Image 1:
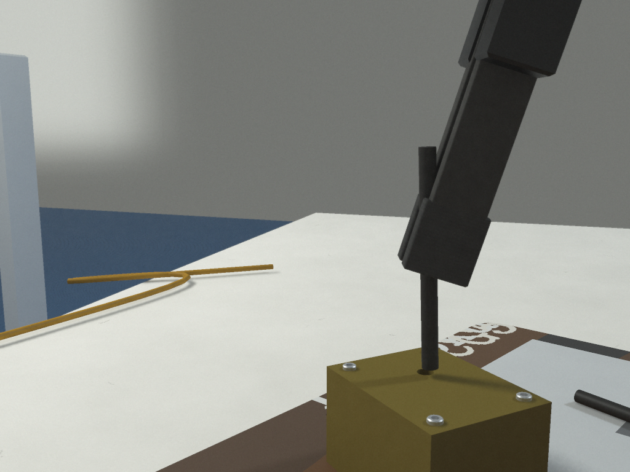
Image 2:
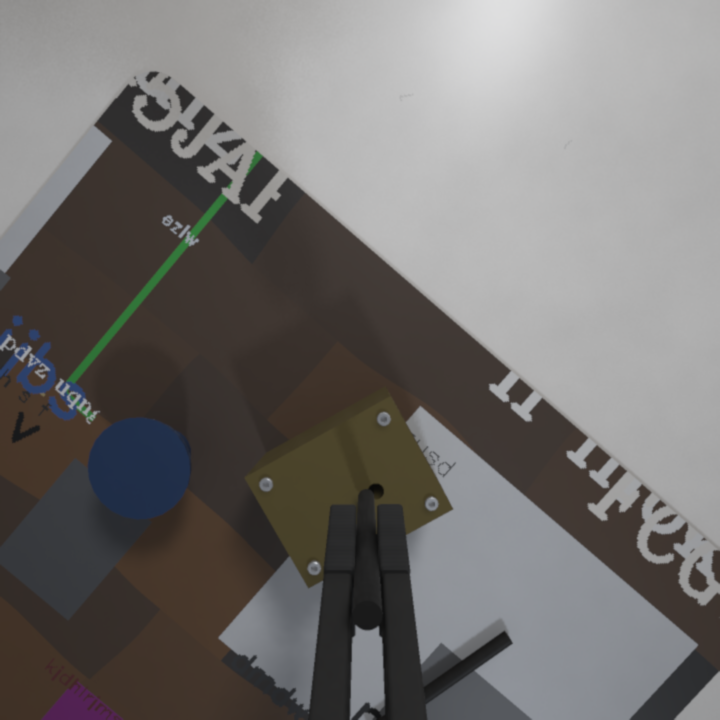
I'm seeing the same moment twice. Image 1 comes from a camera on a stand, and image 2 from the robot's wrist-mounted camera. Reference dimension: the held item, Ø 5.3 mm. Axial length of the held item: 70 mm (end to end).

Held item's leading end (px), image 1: (430, 367)
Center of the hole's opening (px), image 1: (425, 372)
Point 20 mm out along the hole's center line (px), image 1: (427, 312)
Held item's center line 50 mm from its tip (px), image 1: (428, 212)
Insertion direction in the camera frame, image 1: [0.00, 0.98, 0.18]
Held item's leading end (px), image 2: (366, 497)
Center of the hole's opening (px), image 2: (375, 491)
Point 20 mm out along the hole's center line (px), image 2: (377, 513)
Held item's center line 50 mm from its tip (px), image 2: (366, 565)
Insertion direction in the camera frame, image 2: [0.01, -0.04, 1.00]
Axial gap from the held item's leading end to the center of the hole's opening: 2.8 mm
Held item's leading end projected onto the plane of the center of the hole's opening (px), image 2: (366, 494)
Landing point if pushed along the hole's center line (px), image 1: (429, 375)
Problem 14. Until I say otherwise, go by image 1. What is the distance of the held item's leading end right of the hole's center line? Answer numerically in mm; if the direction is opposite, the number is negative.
1.5
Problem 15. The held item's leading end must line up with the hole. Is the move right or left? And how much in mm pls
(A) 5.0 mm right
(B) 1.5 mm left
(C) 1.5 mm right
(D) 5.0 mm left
B
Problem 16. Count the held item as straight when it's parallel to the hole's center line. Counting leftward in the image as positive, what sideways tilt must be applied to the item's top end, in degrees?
-2.3°
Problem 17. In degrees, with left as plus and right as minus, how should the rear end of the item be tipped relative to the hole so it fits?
-2.3°
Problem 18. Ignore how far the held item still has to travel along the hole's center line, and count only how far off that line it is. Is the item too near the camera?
Yes
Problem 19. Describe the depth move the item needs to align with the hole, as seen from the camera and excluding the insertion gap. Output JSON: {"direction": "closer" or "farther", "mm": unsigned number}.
{"direction": "farther", "mm": 3.1}
